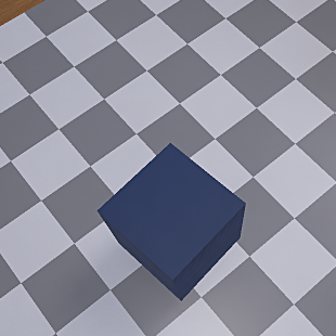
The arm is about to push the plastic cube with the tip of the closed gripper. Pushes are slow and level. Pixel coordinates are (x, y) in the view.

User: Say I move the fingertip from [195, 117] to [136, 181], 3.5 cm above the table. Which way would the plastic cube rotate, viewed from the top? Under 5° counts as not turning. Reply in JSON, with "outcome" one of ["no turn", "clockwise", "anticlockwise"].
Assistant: {"outcome": "anticlockwise"}
